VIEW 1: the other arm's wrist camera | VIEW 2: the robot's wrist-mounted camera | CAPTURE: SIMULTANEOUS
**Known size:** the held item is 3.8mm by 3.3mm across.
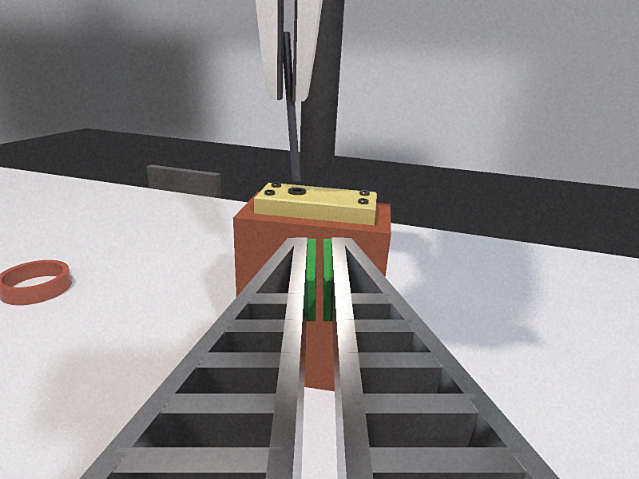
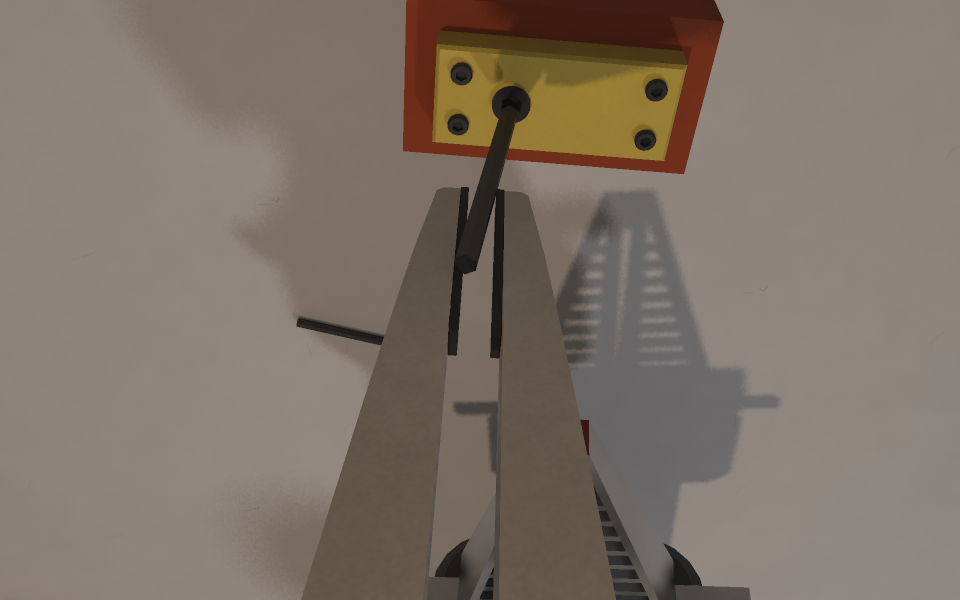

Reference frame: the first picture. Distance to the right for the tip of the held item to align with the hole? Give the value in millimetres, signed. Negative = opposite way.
0.3
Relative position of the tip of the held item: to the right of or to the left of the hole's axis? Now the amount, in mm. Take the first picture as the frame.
Left, 0.3 mm
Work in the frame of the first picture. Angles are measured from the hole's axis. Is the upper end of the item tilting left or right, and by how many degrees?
Left, 5.7 degrees
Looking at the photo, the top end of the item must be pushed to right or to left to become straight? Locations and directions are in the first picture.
right
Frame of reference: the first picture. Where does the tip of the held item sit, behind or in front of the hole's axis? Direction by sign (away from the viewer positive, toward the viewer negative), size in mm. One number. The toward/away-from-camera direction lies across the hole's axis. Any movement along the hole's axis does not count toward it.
0.4
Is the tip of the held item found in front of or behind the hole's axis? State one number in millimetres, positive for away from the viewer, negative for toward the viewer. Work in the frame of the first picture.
0.4
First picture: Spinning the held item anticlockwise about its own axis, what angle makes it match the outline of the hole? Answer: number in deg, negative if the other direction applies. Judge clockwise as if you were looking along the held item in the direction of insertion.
-1.3
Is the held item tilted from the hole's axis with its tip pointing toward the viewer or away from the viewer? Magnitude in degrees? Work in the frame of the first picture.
Toward, 5.7°
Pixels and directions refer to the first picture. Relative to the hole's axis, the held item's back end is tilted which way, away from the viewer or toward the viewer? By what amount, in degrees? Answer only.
Away, 5.7°
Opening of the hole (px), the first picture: [297, 190]
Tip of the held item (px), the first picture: [296, 181]
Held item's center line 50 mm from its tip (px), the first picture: [287, 58]
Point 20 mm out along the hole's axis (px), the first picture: [298, 144]
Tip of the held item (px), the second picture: [509, 113]
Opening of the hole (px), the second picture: [511, 106]
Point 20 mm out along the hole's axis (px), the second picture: [510, 154]
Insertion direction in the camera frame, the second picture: [0.04, -0.64, 0.77]
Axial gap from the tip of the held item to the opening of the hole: 3.9 mm
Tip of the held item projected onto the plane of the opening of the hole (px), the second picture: [509, 104]
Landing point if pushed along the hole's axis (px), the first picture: [296, 189]
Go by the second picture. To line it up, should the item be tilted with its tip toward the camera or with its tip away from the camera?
Tilt it 5.1° with its tip toward the camera.
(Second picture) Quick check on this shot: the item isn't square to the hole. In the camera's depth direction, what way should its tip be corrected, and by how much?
Toward the camera, 5.1°
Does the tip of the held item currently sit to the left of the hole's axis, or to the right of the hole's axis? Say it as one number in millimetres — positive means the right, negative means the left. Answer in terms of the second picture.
-0.4
